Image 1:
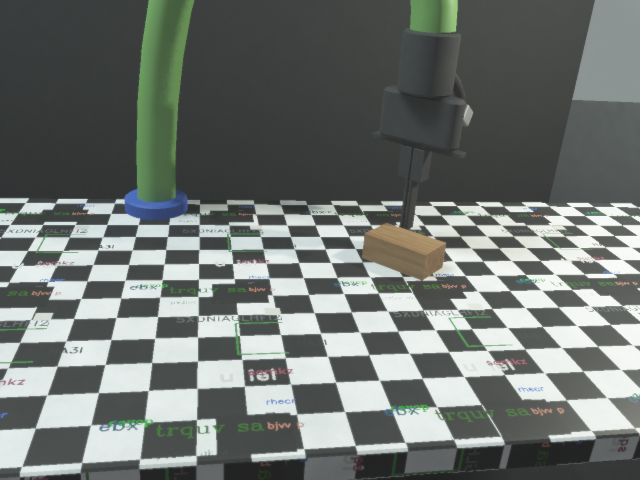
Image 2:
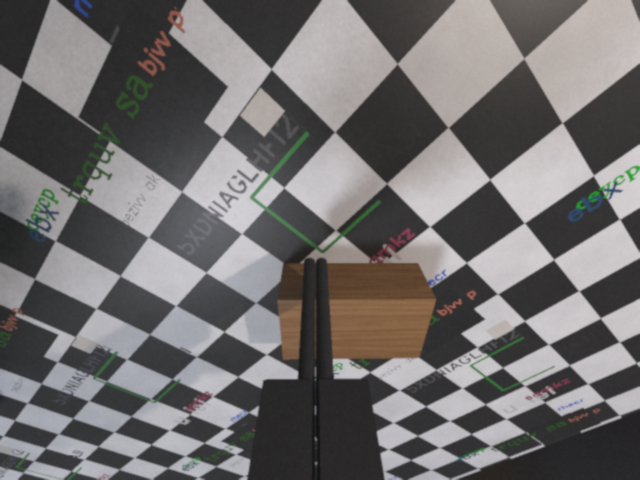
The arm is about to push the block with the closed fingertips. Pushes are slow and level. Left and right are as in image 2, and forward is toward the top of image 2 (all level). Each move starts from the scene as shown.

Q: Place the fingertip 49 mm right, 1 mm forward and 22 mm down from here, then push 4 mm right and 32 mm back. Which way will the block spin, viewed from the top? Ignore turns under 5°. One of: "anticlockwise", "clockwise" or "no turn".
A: clockwise

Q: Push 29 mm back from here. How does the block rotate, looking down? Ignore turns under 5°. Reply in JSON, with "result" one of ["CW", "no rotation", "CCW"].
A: {"result": "CCW"}

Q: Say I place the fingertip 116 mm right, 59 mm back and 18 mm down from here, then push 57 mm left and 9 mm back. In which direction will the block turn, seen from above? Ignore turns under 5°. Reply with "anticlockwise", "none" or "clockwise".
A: clockwise
